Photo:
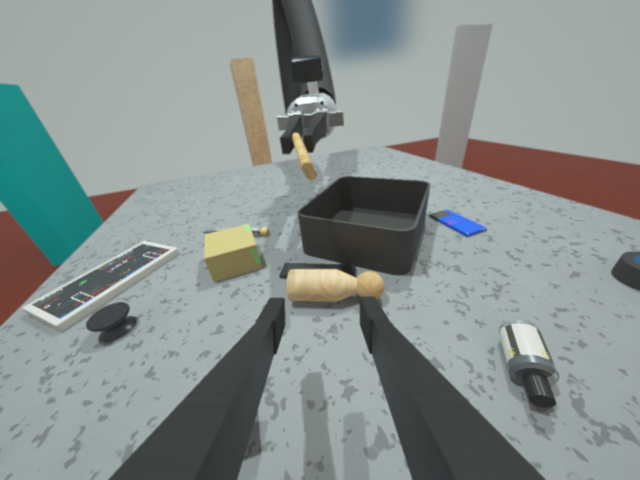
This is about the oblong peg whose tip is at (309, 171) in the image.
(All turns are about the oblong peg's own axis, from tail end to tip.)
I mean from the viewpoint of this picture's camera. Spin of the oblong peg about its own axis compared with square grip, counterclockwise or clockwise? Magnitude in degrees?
counterclockwise, 22°

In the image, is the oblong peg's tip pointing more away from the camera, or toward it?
toward
